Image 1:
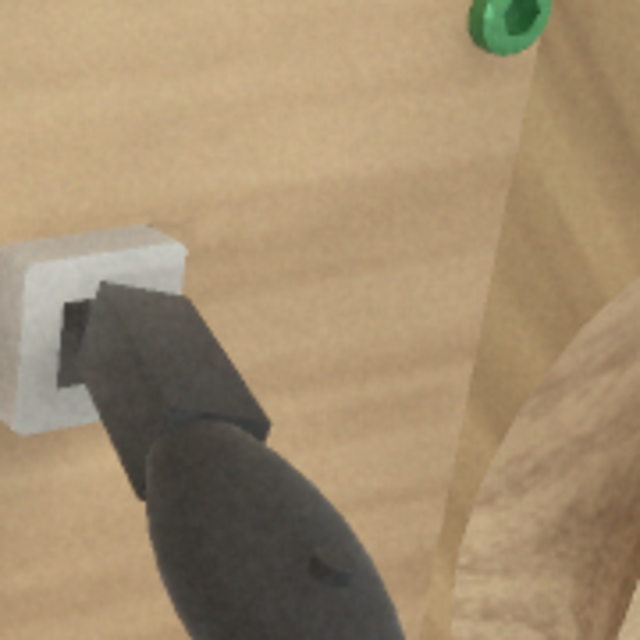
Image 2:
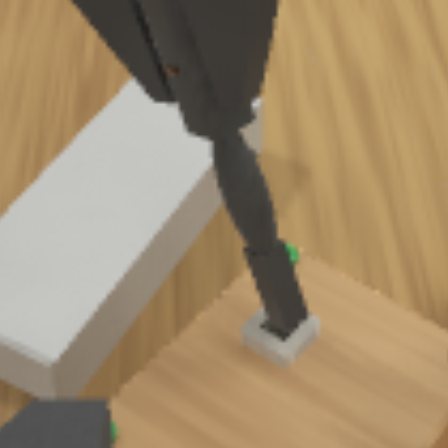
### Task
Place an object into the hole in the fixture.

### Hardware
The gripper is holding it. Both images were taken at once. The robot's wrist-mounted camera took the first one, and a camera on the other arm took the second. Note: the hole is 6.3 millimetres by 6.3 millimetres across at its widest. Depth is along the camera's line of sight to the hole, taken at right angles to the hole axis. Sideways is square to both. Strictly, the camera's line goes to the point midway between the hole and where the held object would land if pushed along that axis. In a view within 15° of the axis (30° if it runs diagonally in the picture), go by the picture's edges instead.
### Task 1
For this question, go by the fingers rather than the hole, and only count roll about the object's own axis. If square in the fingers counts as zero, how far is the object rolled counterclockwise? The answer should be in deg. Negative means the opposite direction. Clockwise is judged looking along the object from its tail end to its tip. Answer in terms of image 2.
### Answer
-11.1
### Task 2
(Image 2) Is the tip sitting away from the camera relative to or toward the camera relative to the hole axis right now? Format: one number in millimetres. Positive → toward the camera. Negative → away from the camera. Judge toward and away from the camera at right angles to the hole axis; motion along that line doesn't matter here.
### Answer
-0.1
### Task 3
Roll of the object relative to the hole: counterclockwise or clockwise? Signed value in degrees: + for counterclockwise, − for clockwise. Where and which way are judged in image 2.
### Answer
-11.1
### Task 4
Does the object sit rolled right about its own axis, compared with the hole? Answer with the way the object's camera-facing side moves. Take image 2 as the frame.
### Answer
no
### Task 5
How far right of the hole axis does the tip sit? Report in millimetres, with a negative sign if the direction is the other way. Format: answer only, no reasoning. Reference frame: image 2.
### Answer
1.8
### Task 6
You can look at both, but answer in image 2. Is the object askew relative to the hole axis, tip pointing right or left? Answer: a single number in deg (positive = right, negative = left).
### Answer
17.5
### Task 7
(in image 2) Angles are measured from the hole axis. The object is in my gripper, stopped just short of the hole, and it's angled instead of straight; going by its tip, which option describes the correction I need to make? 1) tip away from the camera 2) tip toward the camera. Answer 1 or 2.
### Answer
1
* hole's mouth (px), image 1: (100, 339)
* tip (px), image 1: (130, 328)
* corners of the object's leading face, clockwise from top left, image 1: (99, 279), (187, 294), (160, 376), (74, 361)
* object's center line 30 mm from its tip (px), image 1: (252, 550)
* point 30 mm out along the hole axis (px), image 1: (401, 536)
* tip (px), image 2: (289, 320)
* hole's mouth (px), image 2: (280, 324)
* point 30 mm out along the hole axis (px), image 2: (285, 224)
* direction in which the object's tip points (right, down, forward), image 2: [0.29, 0.83, 0.48]
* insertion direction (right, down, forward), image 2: [0.00, 0.73, 0.68]
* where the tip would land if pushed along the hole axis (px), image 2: (289, 324)
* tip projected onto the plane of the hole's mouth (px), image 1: (118, 321)
